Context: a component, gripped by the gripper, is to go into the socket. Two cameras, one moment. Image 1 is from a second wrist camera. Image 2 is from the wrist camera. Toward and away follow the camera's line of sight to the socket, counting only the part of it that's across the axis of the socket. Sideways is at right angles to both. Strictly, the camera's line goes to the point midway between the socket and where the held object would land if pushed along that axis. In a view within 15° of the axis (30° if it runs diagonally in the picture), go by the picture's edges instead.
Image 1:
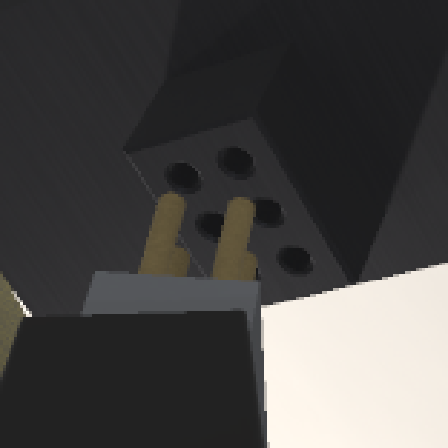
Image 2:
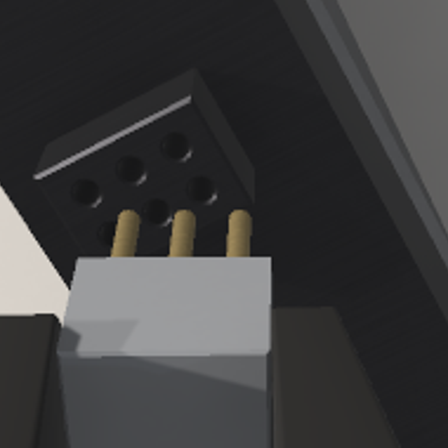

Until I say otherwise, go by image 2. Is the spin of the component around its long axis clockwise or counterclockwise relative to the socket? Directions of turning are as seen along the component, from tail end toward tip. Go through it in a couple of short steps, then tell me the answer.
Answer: Across its tip, its midline runs from (123, 243) to (248, 242)
Matched to the socket, that would run from (132, 267) to (240, 218)
So it's rolled about 27° clockwise
Answer: Clockwise
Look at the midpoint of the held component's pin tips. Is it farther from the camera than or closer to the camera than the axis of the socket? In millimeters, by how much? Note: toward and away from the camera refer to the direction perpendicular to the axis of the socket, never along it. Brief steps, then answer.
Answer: Image 2: tip at (186, 243), socket at (144, 191)
Image 1: tip at (210, 258), socket at (240, 219)
Let g be the gap along the axis, d the offset away from image 2's camera, and s the offset to the right in image 2
s ≈ 4.7 mm
In image 2 it looks 3.8 mm out along the axis: 0.35 g + 0.93 d - 0.04 s = 3.8
In image 1 it looks 3.6 mm out along the axis: 0.66 g - 0.15 d - 0.73 s = 3.6
Solving: g = 10.7 mm, d = 0.3 mm
Answer: 0.3 mm farther
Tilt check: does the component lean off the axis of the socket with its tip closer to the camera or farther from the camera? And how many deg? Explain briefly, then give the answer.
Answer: Tip at (186, 243)
20 mm back along its center line: (171, 370)
If it were straight, that would be at (174, 337)
The difference has a component of 34.6 px farther from the camera
At about 11.05 px/mm, that's 34.6 / 11.05 = 3.1 mm
Its tail end leans asin(3.1 / 20) = 9° that way, so its tip points closer to the camera
Answer: 9 degrees closer
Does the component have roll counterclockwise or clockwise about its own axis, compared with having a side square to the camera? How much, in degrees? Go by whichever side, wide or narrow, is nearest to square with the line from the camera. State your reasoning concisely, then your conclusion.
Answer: Across its tip, its midline runs from (123, 243) to (248, 242)
Square to the camera, that would run from (123, 235) to (247, 250)
So it's rolled about 8° counterclockwise
Answer: 8 degrees counterclockwise
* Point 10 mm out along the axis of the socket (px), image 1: (201, 296)
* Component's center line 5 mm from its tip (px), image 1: (199, 302)
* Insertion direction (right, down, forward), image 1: [0.23, -0.65, 0.72]
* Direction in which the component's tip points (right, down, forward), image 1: [0.07, -0.68, 0.73]
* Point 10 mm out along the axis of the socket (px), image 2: (136, 229)
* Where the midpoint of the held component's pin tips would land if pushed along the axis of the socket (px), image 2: (191, 202)
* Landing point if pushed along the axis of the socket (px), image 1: (252, 176)
